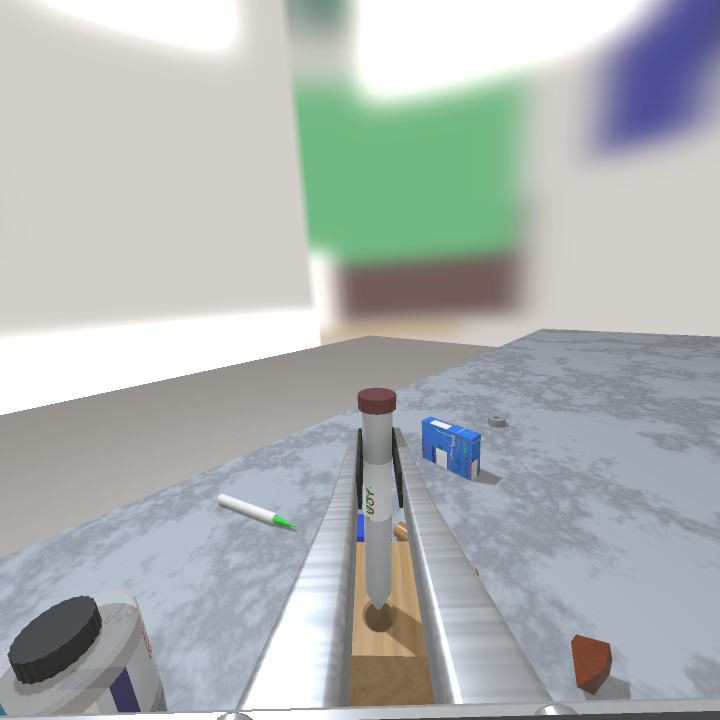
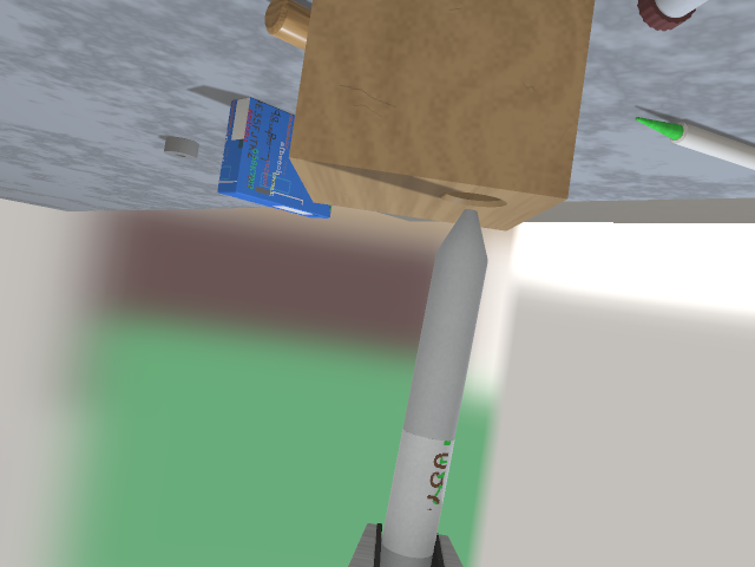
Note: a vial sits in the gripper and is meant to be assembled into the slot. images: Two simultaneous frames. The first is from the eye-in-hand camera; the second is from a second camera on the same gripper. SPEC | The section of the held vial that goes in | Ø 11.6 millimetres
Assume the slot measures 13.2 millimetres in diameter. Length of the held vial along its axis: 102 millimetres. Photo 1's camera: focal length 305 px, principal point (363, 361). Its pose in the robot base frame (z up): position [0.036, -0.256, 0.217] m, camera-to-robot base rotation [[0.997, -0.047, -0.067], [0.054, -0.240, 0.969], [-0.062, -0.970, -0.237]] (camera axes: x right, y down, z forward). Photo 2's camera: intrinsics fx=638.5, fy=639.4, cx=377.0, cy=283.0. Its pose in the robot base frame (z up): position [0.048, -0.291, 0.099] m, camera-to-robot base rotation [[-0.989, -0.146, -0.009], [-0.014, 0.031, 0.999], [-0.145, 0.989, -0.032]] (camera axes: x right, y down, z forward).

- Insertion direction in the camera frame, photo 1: [0.06, 0.97, 0.24]
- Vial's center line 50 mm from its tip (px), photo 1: (377, 512)
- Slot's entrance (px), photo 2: (472, 199)
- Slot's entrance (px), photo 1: (379, 614)
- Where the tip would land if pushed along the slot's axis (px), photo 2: (472, 201)
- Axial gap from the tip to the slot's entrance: 2 mm
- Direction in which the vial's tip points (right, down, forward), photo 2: [0.19, -0.98, 0.03]
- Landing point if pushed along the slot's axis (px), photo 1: (378, 609)
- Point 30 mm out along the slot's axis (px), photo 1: (375, 559)

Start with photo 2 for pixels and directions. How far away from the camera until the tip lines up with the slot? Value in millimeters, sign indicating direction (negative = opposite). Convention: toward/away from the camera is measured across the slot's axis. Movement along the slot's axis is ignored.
-2

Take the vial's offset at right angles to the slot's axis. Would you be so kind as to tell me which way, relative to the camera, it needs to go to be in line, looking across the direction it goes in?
Toward the camera

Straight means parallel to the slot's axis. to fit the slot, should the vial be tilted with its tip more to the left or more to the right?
left
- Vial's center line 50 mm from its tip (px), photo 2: (429, 430)
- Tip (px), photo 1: (378, 606)
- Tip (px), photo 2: (470, 210)

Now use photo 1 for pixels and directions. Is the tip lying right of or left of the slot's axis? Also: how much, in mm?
0 mm
